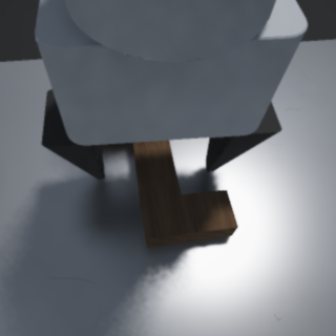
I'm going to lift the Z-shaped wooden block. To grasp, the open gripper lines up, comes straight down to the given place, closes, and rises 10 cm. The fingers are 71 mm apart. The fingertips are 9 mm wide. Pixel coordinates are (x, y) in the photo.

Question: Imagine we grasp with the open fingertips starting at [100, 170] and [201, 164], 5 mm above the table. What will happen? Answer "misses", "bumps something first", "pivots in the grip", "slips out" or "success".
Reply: success
